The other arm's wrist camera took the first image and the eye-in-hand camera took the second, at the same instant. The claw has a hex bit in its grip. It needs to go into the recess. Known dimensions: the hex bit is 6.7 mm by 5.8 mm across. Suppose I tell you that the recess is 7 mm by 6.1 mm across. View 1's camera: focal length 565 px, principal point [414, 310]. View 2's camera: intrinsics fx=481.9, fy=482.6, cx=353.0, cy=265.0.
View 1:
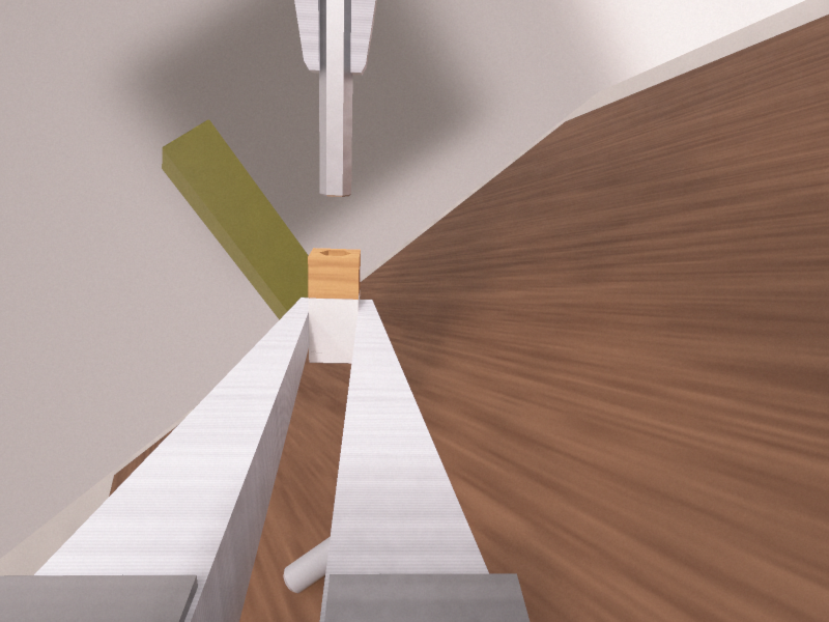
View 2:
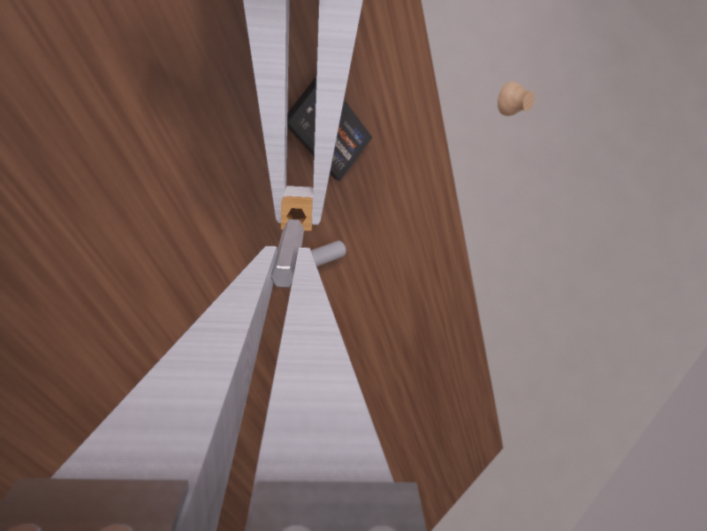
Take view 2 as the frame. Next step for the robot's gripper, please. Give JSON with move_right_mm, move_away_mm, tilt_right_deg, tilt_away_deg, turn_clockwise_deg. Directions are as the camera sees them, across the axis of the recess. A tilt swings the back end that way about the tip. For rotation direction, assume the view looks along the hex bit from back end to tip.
{"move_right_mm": 0.0, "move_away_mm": 0.0, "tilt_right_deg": 0, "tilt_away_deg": 0, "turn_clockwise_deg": 0}
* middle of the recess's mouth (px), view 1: [335, 253]
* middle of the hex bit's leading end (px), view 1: [335, 195]
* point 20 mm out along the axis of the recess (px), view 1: [335, 158]
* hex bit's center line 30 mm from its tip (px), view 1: [336, 40]
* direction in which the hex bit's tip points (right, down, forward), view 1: [-0.04, 0.95, 0.29]
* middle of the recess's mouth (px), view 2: [296, 216]
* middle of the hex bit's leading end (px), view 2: [294, 227]
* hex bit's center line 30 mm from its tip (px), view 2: [286, 263]
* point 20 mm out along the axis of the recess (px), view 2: [292, 235]
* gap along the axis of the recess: 12.3 mm
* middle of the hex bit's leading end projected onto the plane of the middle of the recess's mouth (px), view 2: [296, 216]
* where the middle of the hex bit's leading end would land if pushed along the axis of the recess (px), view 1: [335, 253]
